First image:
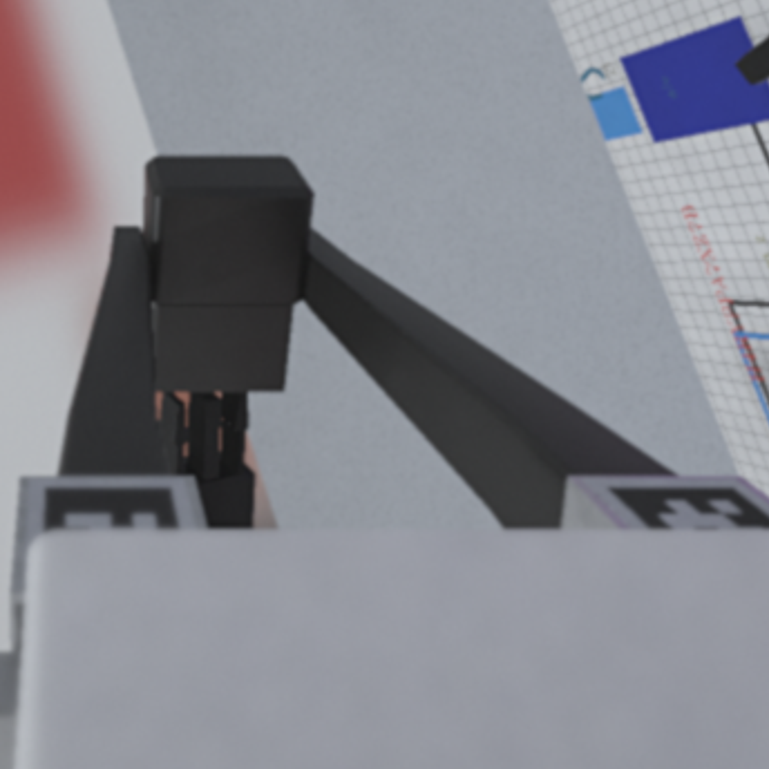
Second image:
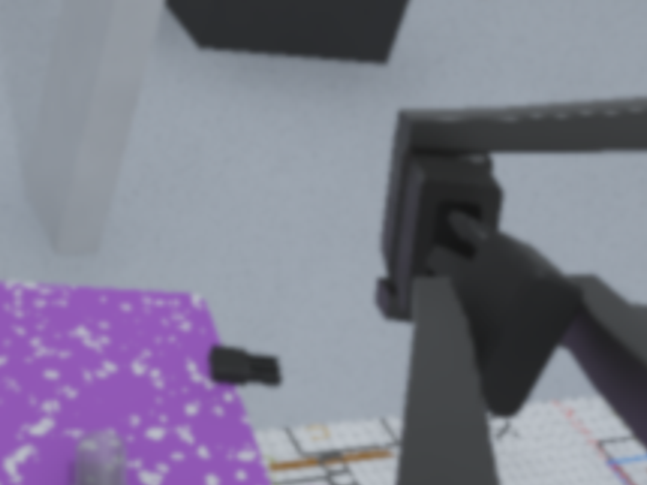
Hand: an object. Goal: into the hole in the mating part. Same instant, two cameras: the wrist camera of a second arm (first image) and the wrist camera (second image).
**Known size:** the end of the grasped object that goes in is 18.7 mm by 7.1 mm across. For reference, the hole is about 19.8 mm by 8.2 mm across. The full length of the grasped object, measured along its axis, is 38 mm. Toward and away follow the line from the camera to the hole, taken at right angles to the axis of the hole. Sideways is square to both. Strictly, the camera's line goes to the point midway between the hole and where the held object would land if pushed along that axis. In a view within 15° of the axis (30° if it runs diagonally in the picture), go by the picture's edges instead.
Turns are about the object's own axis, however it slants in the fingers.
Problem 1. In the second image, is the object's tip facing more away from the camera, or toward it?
away
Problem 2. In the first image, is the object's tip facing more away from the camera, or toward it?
toward
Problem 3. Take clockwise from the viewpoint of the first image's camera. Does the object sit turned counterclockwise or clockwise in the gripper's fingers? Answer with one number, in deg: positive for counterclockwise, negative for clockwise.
29
